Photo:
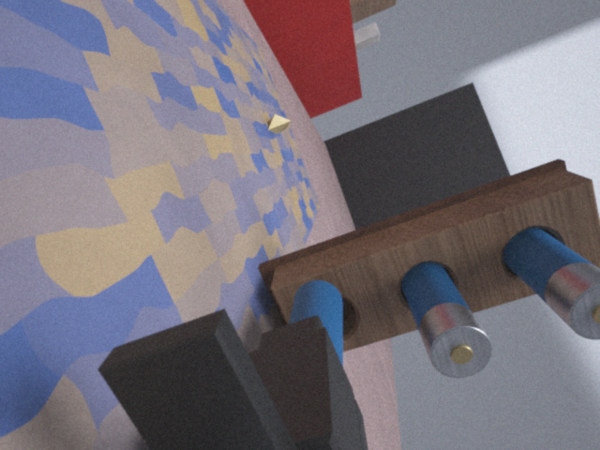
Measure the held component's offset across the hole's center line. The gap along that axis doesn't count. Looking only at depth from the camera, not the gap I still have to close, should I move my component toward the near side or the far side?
Toward the far side.

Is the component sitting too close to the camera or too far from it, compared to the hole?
Too close

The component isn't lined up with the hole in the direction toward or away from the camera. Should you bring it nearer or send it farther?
Farther

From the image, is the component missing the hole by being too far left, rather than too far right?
Yes
